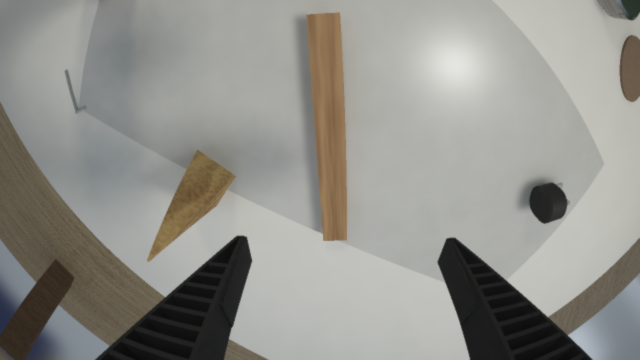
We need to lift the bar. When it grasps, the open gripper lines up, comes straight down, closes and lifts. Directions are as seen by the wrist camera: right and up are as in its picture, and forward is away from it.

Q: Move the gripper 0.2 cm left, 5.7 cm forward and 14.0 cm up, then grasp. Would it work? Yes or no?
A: Yes

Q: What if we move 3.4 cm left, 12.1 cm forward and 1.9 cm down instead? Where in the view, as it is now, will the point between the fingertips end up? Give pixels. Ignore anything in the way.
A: [294, 236]

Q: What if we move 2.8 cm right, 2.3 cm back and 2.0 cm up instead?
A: [437, 209]

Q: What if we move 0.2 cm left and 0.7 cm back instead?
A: [344, 258]

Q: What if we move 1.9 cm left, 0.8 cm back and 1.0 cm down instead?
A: [301, 281]
